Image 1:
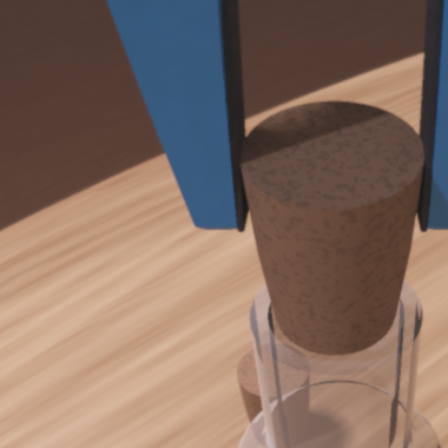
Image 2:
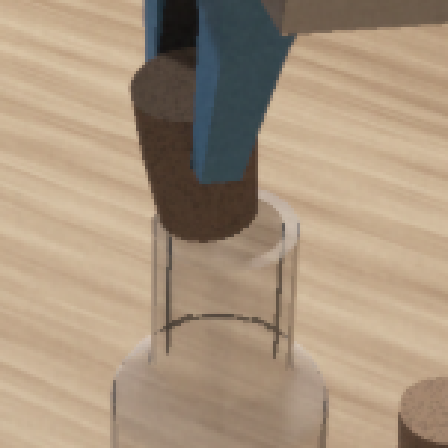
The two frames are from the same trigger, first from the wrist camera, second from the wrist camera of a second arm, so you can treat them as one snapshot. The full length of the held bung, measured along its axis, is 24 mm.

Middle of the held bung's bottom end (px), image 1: [335, 306]
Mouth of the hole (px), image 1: [336, 311]
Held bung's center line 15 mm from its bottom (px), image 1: [333, 214]
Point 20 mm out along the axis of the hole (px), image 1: [332, 177]
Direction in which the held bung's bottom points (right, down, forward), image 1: [0.02, 0.65, 0.76]
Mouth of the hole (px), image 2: [226, 225]
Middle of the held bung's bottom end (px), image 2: [208, 210]
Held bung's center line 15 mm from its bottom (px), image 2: [198, 131]
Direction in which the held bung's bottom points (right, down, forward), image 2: [0.09, 0.79, 0.60]
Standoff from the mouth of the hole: 3.4 mm
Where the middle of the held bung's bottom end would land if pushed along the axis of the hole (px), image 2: [207, 228]
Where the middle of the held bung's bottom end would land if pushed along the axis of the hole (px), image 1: [335, 326]

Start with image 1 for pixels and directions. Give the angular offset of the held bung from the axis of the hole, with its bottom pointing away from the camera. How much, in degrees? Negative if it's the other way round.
7.4

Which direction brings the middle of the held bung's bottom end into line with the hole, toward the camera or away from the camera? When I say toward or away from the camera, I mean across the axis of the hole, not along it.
Away

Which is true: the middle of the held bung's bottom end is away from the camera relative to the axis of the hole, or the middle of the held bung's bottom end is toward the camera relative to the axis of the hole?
Toward

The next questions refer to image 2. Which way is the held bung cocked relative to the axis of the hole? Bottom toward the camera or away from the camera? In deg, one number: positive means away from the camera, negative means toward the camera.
2.6

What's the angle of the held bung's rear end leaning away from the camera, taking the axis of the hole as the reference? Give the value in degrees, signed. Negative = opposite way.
-2.6

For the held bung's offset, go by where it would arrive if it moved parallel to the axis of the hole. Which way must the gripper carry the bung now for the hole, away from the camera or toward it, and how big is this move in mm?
Away from the camera, 0.9 mm.
